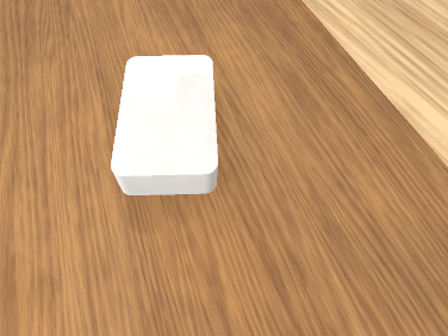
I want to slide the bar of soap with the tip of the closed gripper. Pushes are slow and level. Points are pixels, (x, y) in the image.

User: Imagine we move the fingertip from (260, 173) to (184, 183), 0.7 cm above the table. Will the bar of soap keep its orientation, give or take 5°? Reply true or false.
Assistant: false
